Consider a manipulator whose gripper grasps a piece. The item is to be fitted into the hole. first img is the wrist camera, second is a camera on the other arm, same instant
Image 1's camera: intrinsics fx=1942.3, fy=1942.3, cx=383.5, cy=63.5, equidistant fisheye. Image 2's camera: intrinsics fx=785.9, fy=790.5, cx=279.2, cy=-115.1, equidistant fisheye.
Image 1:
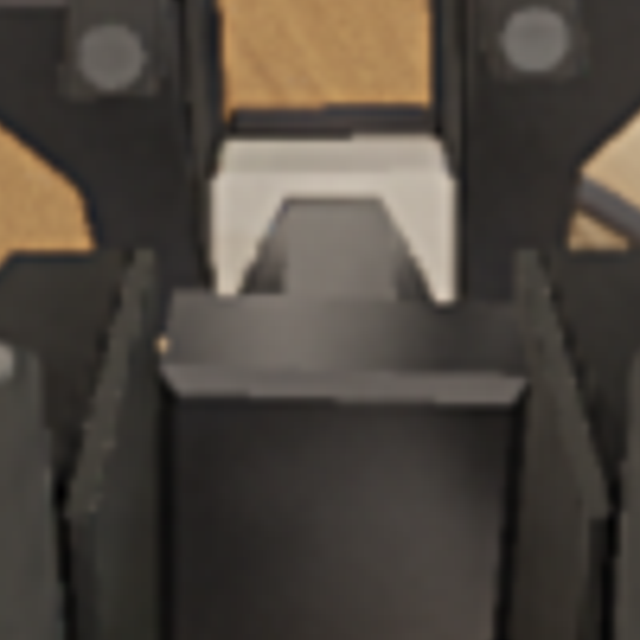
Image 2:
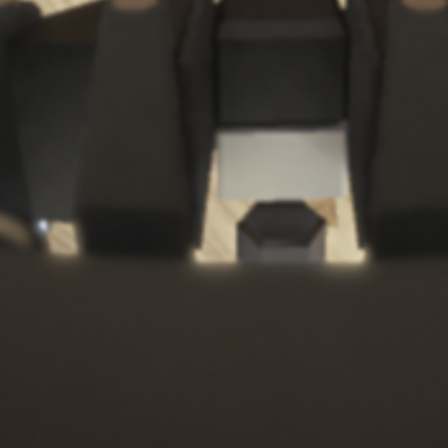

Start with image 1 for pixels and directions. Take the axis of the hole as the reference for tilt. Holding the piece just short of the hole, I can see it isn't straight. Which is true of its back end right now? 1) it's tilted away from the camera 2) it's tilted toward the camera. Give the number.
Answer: 1
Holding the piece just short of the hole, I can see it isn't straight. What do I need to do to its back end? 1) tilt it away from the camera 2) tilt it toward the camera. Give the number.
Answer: 2
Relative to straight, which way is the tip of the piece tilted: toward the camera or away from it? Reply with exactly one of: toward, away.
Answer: toward
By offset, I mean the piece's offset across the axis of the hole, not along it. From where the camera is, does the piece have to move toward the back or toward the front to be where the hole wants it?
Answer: back
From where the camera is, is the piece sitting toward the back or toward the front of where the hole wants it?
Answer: front
